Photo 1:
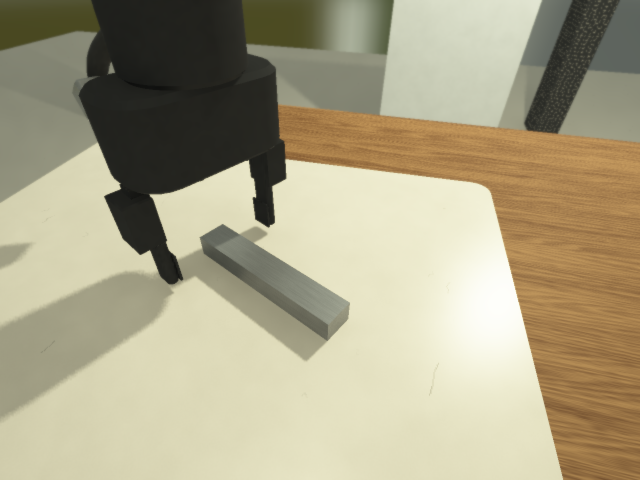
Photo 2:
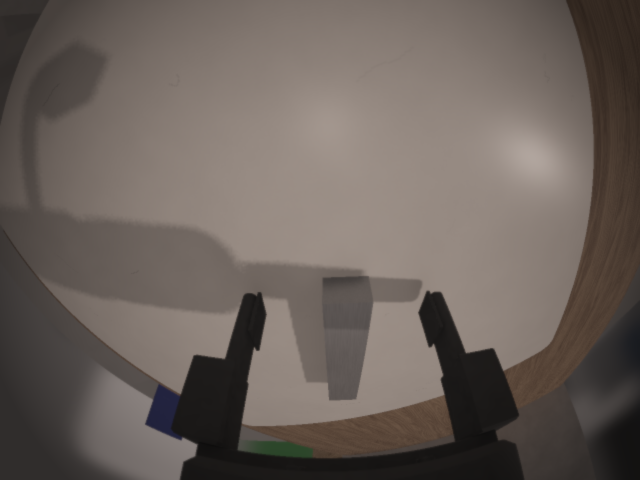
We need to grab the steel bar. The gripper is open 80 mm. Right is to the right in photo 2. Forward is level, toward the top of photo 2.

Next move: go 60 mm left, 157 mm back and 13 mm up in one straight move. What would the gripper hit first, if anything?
The steel bar
